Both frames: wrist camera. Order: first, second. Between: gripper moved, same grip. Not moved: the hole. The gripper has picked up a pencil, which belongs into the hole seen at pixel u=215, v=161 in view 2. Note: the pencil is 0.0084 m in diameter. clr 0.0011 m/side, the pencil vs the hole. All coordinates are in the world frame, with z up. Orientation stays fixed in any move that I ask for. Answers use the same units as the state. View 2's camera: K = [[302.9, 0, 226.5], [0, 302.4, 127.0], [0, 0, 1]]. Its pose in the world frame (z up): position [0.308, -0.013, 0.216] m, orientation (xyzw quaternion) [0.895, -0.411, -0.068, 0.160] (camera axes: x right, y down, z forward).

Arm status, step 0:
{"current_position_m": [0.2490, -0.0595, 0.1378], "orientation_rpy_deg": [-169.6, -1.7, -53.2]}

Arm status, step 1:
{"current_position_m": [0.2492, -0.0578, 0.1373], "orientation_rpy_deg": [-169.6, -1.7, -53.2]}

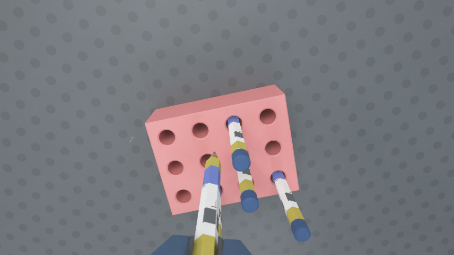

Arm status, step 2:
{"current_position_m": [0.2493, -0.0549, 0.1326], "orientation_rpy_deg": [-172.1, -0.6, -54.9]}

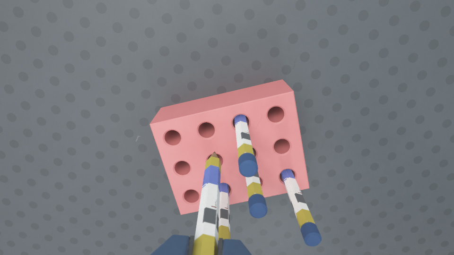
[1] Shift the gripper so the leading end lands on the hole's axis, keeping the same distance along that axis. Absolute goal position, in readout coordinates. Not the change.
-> [0.2374, -0.0646, 0.1326]
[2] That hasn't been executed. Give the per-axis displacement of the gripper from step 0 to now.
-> [0.0003, 0.0046, -0.0052]
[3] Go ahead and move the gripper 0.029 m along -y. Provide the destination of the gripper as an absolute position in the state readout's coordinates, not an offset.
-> [0.2493, -0.0839, 0.1326]
